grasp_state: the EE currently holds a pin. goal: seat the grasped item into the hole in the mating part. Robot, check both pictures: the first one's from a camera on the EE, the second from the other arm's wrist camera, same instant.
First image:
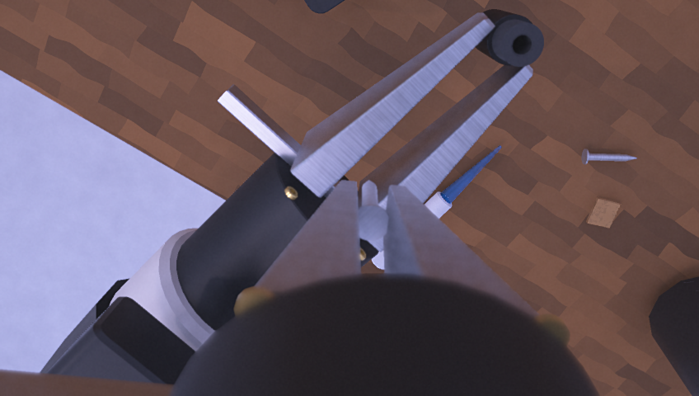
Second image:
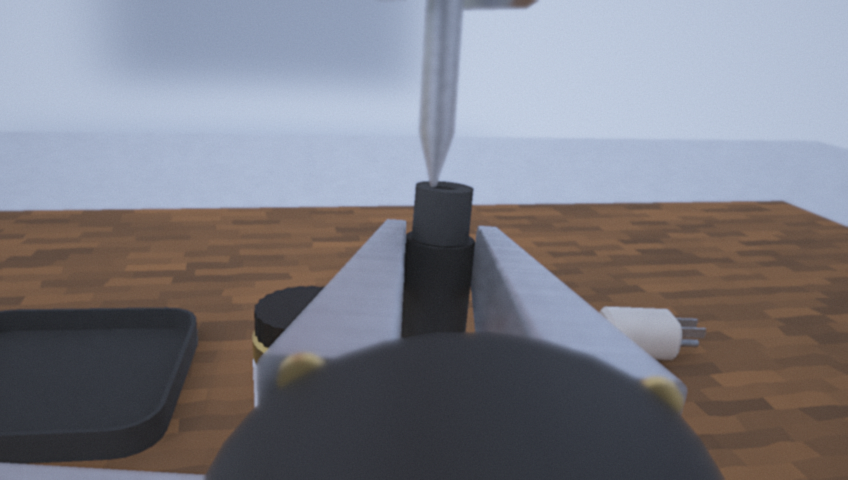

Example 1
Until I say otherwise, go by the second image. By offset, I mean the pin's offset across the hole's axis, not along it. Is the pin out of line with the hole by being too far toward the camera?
Yes
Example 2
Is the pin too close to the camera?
Yes.
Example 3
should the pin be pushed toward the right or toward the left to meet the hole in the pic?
toward the right
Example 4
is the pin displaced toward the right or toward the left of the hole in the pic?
toward the left
